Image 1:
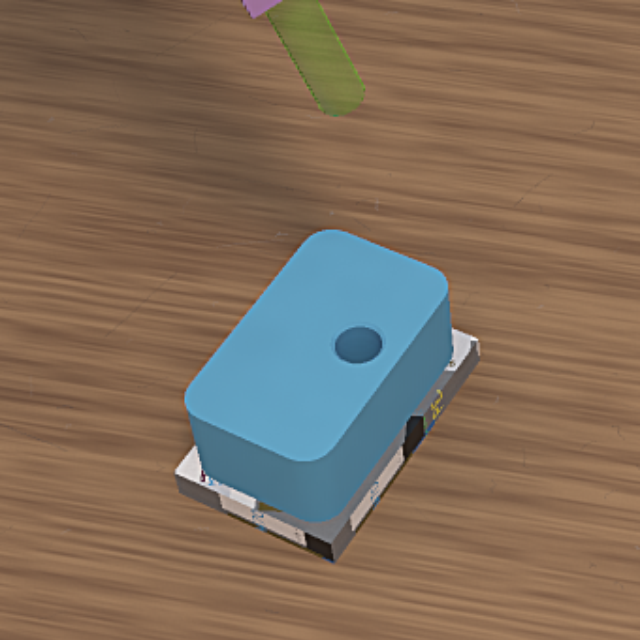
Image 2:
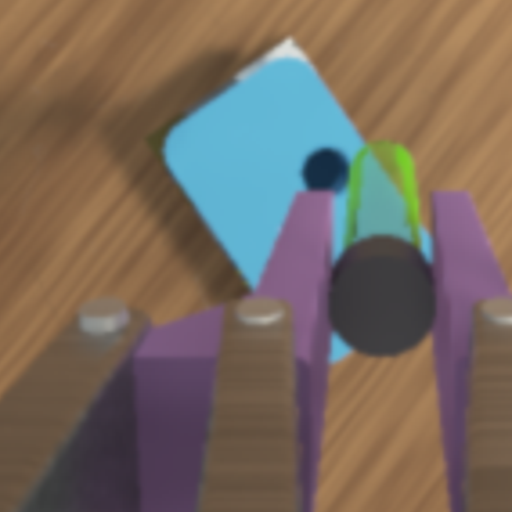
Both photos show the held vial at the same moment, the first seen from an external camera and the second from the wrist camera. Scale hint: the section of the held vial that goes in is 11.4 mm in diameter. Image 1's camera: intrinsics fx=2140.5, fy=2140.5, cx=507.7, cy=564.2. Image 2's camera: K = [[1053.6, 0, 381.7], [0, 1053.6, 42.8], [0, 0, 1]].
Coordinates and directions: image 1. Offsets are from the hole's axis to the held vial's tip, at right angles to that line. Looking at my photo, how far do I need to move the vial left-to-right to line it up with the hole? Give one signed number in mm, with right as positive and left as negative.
-4.5 mm
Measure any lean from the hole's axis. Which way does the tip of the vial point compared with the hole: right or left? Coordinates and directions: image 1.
Right
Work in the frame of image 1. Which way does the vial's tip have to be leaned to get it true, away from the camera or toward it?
Away
